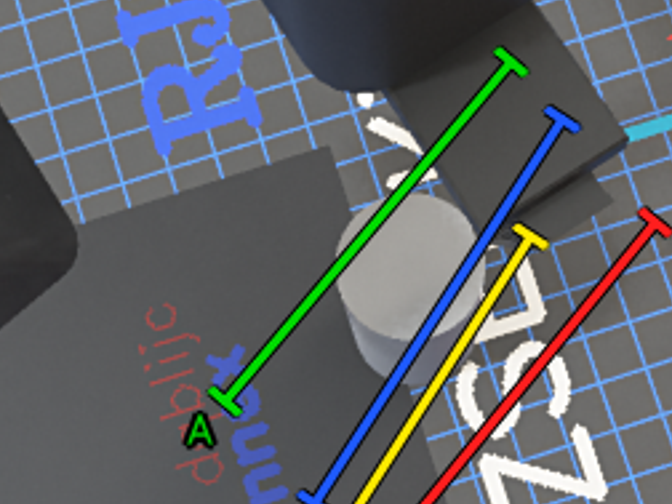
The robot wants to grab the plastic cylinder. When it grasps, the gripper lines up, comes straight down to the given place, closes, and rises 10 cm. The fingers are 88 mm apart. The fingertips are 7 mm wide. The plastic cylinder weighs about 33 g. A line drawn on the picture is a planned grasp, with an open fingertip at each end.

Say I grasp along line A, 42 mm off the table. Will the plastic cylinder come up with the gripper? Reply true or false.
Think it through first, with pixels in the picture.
Open fingertips: [225, 401] and [511, 61]
Way in: clear.
The fingers overlap it by 21 mm from their tips.
They only catch its edge, so the first finger pushes it aside.
Answer: false
